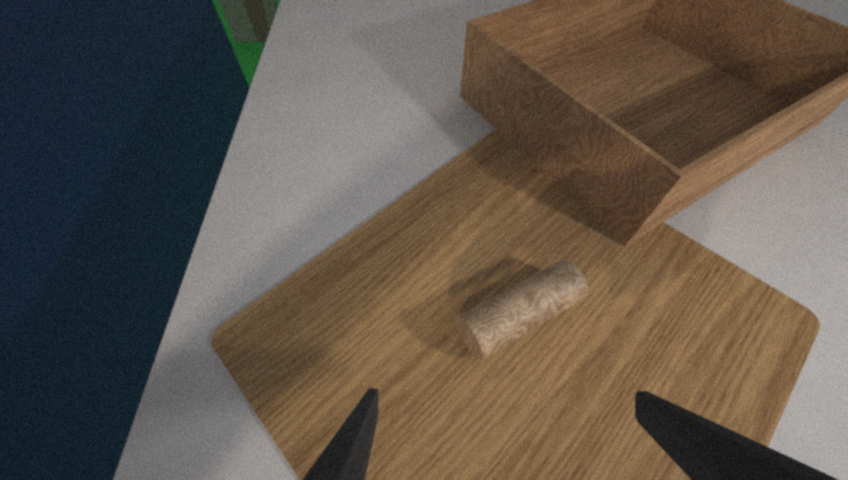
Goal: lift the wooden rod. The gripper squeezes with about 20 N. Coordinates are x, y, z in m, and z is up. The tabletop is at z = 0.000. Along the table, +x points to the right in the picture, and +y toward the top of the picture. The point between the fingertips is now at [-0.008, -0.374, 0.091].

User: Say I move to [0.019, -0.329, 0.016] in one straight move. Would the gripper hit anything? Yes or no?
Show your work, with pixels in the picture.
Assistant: Path of the gripper's tip: [506, 403] to [518, 352]
Height above the table: 0.091 m to 0.016 m
Nothing is in the way.
Answer: No

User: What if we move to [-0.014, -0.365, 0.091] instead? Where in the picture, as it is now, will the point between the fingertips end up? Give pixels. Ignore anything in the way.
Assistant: [490, 379]
